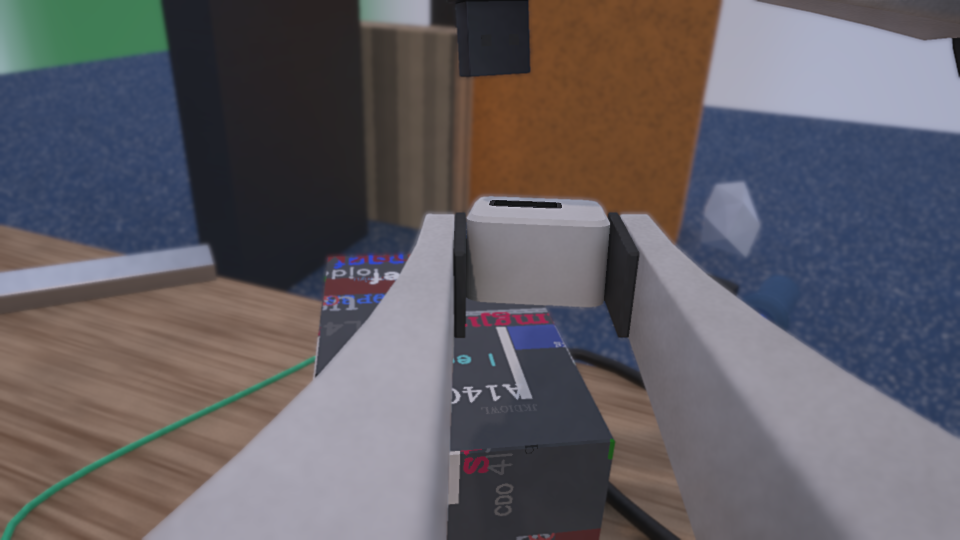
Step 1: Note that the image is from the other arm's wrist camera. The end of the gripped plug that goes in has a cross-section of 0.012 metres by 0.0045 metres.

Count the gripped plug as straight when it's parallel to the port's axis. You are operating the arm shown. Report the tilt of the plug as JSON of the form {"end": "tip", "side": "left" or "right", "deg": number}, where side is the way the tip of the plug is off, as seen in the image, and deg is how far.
{"end": "tip", "side": "right", "deg": 4.3}
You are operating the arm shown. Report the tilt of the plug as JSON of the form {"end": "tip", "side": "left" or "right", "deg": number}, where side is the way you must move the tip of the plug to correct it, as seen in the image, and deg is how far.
{"end": "tip", "side": "left", "deg": 4.3}
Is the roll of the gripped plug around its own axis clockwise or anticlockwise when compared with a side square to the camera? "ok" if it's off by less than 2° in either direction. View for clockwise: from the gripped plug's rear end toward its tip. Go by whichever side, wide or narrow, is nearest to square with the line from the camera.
anticlockwise
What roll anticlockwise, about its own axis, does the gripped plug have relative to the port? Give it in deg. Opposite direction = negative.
32.8
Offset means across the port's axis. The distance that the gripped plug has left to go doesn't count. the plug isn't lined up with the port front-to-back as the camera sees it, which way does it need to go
back, away from the camera
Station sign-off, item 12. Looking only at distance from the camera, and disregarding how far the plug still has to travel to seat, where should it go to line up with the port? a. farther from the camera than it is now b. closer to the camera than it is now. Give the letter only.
a
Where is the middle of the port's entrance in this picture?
(525, 204)
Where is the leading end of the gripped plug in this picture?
(495, 75)
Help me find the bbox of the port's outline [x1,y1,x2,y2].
[493, 200, 557, 207]
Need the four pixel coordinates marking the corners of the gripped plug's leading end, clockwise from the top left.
(458, 77), (518, 73), (531, 73), (470, 77)
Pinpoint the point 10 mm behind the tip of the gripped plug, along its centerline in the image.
(492, 13)
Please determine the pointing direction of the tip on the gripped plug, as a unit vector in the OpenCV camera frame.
[0.05, 0.95, 0.30]
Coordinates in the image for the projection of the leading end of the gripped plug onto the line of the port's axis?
(531, 76)
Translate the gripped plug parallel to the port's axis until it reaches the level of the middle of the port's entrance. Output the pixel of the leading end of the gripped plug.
(491, 214)
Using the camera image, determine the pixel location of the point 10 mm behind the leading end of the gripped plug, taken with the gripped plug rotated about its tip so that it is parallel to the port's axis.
(497, 13)
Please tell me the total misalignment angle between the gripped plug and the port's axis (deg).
4.5
